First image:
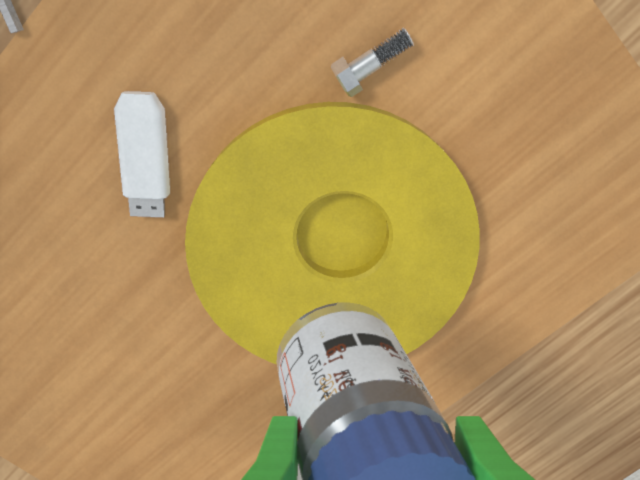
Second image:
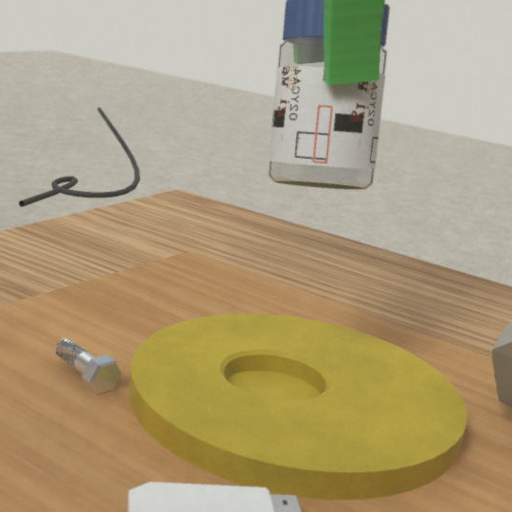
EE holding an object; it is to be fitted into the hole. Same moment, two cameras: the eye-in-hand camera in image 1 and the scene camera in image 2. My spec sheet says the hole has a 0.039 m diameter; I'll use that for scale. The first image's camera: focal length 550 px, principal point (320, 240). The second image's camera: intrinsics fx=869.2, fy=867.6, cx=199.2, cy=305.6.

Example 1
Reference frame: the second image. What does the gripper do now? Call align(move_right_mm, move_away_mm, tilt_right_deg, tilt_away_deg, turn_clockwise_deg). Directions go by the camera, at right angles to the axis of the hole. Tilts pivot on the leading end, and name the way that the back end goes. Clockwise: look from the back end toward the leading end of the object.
align(-4.8, 5.4, 4, -10, 0)
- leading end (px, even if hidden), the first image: (334, 351)
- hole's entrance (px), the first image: (342, 238)
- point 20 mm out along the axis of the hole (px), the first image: (345, 259)
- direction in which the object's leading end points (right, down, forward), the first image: [-0.20, -0.39, 0.90]
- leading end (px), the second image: (319, 185)
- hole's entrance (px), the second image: (275, 373)
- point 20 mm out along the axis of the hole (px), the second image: (283, 325)
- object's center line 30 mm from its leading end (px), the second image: (328, 94)
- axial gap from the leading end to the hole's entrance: 75 mm
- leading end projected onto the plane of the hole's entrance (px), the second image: (287, 381)
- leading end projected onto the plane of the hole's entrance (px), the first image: (327, 245)
